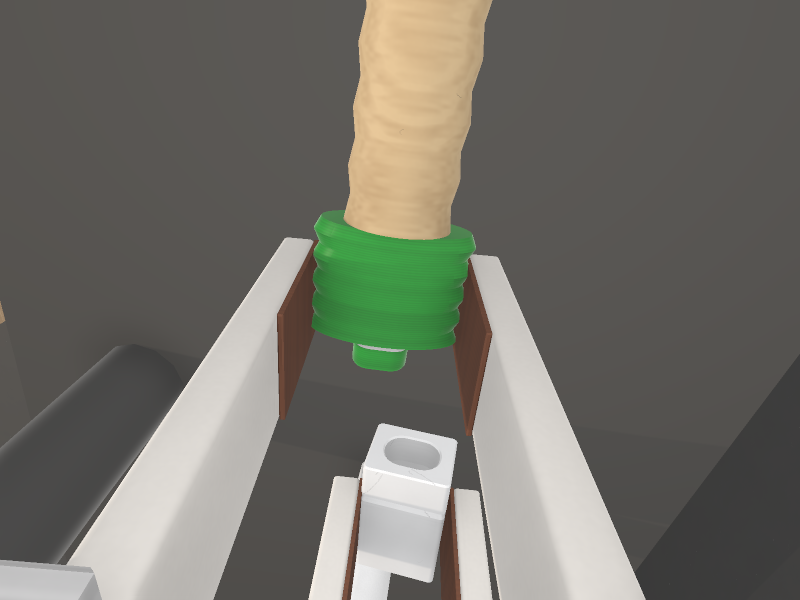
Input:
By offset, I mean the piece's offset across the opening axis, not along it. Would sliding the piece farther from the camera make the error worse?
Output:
Yes
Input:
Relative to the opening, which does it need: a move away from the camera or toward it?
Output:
toward
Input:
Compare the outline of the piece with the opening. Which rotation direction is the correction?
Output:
Clockwise
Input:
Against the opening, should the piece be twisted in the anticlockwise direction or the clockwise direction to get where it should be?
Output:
clockwise
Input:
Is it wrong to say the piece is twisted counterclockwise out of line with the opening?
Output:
No
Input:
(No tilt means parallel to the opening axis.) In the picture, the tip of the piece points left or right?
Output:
left
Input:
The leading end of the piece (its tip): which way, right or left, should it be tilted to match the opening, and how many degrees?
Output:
Right, 2°
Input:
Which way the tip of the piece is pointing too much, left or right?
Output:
It points too much to the left.
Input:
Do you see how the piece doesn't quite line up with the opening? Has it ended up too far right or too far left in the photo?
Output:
It's ended up too far left.
